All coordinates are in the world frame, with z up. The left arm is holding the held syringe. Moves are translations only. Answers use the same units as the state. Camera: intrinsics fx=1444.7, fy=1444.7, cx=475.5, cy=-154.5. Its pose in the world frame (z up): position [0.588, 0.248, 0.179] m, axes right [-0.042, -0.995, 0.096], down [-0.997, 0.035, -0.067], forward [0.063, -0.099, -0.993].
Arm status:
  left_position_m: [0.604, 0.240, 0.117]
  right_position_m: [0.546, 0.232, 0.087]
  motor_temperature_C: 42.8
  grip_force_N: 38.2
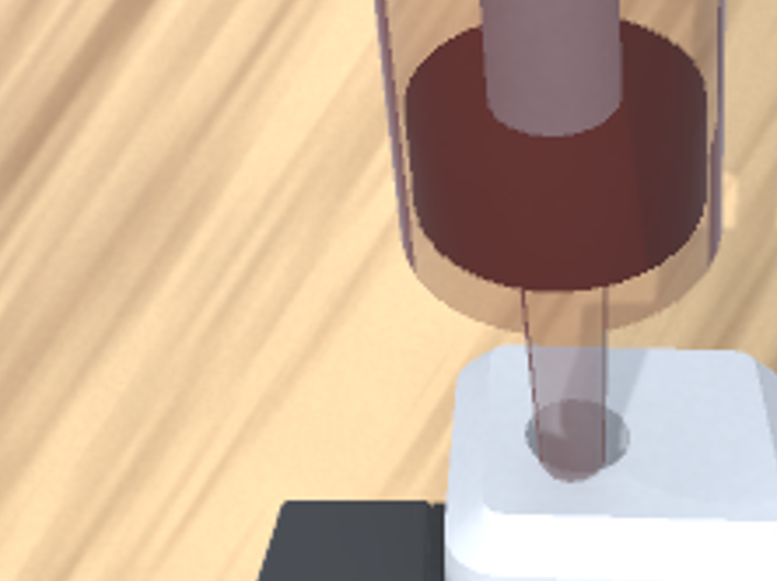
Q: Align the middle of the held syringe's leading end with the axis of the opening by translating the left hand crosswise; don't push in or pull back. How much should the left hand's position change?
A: [0.001, -0.001, -0.002]
